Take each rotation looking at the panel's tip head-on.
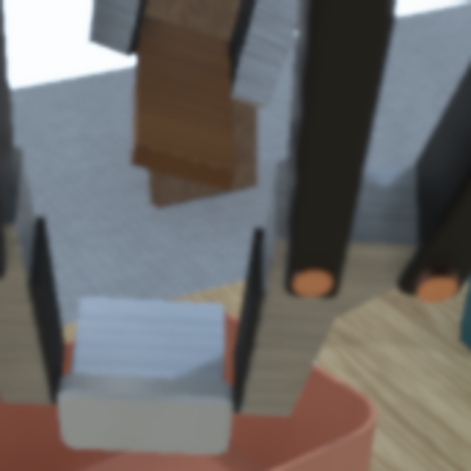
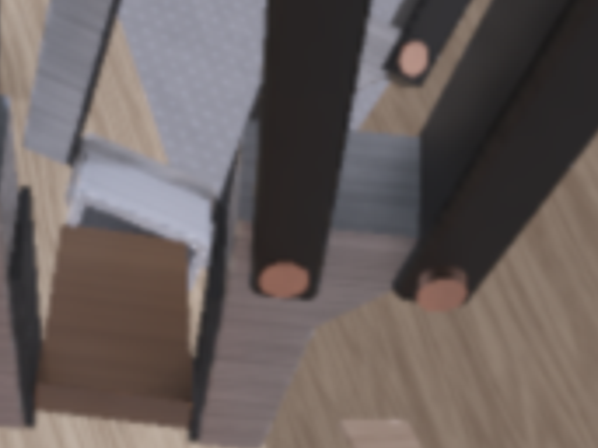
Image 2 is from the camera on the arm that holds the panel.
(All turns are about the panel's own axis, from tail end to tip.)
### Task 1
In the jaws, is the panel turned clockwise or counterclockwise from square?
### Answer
counterclockwise
